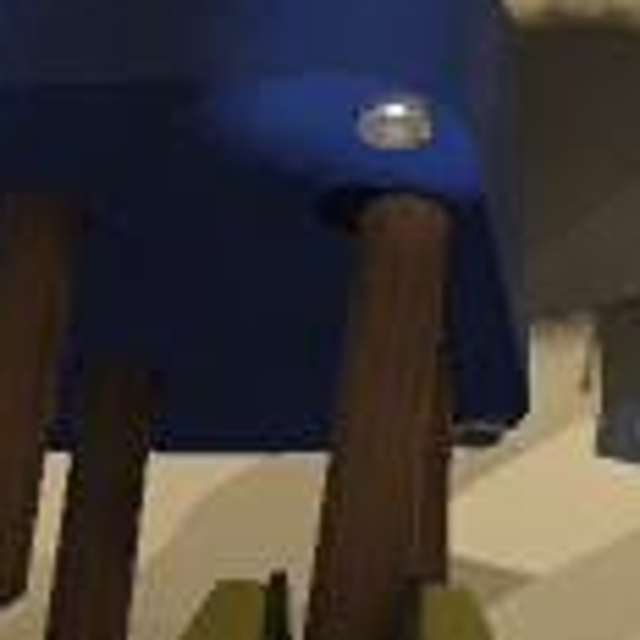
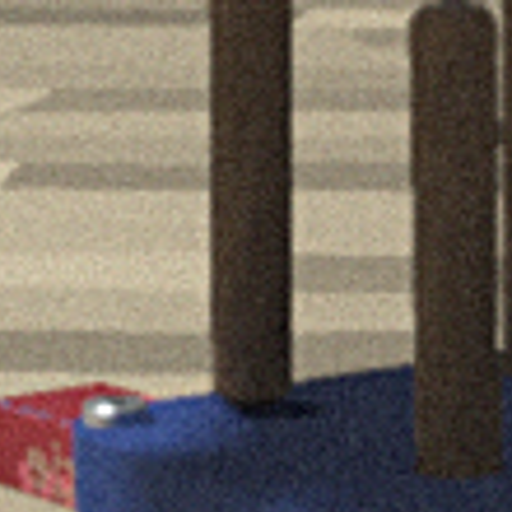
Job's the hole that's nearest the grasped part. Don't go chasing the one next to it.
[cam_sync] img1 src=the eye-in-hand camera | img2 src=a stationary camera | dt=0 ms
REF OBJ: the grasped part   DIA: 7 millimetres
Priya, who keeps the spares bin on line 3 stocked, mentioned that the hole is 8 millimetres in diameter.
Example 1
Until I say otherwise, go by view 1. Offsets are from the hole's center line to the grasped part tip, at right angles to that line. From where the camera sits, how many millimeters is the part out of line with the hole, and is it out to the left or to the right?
3.3 mm, to the right
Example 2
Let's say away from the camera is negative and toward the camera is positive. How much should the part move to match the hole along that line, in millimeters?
-1.3 mm
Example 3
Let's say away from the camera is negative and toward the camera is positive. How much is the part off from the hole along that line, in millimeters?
+1.3 mm
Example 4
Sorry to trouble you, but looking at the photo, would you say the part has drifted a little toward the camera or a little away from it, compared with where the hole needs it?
toward
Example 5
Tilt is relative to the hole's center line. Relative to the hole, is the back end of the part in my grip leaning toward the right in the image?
No
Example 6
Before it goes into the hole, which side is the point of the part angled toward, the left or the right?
It's angled toward the right.
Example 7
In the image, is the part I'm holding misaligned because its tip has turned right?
Yes
